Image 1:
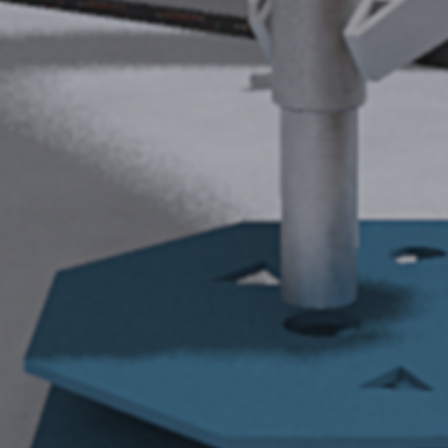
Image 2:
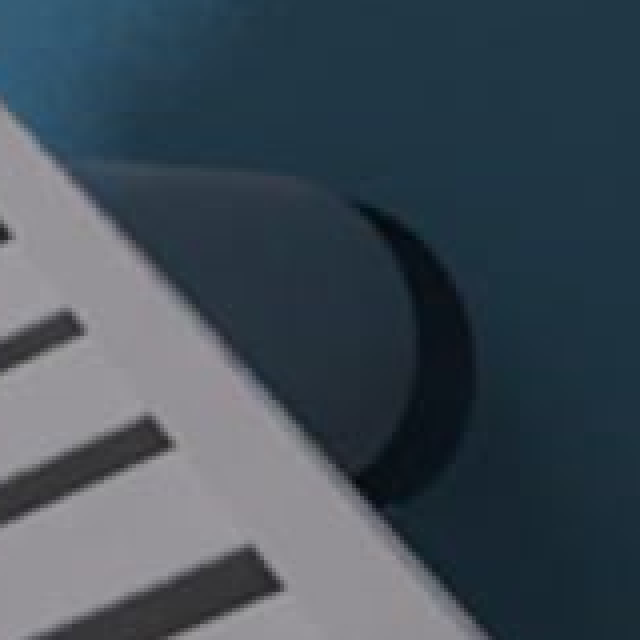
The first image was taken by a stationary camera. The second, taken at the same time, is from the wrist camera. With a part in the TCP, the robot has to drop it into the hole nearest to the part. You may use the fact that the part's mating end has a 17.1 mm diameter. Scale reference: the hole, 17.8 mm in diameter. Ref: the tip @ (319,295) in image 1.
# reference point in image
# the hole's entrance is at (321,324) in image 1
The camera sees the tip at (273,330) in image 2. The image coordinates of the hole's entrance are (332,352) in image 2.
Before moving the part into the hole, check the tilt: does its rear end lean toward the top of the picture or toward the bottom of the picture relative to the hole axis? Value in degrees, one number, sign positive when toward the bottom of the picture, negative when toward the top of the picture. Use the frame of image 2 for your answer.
0
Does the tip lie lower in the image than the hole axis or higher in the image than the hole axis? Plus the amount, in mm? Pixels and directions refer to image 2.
1.7 mm higher
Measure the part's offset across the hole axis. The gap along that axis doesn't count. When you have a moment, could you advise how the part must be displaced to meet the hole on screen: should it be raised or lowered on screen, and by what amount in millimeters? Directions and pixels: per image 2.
Lowered, 1.7 mm
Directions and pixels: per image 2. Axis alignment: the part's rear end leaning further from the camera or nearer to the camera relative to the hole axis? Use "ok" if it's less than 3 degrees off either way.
ok
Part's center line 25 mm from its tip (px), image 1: (319,187)
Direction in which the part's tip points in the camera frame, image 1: [-0.01, 0.93, 0.38]
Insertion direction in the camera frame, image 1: [-0.01, 0.93, 0.37]
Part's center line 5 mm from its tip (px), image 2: (244,334)
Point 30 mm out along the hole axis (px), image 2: (145,385)
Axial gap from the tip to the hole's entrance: 7.3 mm
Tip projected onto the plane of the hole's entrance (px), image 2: (312,325)
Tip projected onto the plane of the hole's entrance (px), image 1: (319,326)
